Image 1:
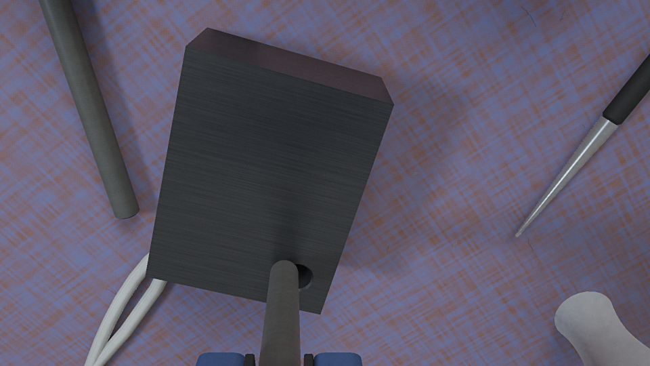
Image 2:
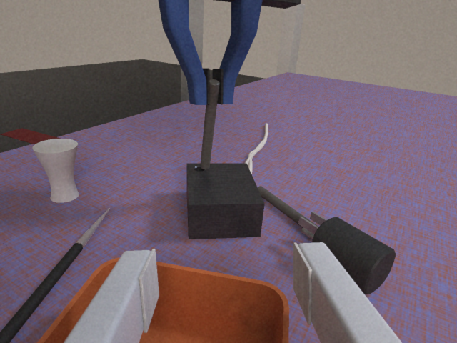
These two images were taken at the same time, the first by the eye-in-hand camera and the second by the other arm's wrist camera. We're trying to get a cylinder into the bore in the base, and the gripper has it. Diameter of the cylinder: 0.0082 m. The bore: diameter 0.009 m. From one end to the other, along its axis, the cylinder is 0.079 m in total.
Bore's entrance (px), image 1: [296, 277]
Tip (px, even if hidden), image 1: [284, 272]
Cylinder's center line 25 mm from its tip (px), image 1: [282, 305]
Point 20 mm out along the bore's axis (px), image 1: [294, 320]
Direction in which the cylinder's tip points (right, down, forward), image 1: [-0.06, -0.17, 0.98]
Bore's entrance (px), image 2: [199, 168]
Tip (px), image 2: [204, 167]
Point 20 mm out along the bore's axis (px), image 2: [200, 147]
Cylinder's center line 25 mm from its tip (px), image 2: [207, 143]
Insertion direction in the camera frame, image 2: [-0.06, 0.90, 0.43]
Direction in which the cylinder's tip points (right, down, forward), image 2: [-0.13, 0.75, 0.65]
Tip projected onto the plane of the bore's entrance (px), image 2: [204, 170]
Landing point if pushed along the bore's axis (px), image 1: [284, 267]
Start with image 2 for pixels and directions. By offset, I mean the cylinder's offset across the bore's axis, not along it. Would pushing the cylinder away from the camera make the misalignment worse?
No
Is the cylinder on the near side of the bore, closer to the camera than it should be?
Yes
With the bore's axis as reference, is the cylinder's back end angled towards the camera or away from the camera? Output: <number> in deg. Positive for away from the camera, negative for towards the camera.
-15
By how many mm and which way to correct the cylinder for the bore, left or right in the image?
5 mm left
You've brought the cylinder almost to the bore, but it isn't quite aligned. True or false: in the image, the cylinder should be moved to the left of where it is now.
True
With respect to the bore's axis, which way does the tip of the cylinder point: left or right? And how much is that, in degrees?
3 degrees left
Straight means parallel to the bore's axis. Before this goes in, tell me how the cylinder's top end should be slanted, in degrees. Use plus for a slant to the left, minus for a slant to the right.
+3°
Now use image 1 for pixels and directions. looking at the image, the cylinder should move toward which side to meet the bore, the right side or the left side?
the right side
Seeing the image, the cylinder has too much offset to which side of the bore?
The left
